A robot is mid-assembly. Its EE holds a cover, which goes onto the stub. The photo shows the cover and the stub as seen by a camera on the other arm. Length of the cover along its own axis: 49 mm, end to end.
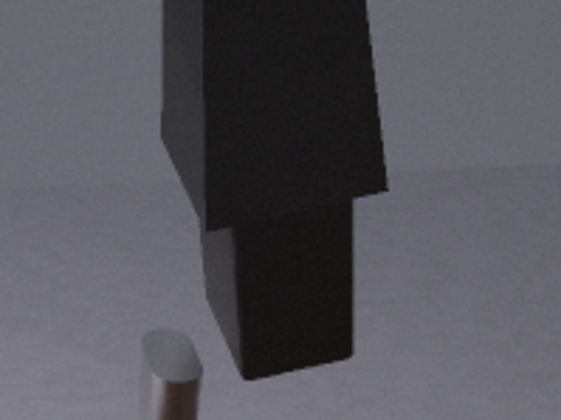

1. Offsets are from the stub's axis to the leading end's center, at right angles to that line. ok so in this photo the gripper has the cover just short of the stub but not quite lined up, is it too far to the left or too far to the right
too far to the right
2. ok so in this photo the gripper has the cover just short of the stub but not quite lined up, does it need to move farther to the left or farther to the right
farther to the left
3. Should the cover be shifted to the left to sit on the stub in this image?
Yes
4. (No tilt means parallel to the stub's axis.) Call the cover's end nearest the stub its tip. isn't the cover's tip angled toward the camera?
no
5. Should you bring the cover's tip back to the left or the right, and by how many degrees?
The left, 9.2°
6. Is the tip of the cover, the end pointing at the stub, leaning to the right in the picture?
Yes
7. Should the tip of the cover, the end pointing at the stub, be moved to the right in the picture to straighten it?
No
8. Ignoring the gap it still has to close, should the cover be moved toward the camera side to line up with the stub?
Yes
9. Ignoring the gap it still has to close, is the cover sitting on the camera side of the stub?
No
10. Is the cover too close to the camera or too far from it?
Too far
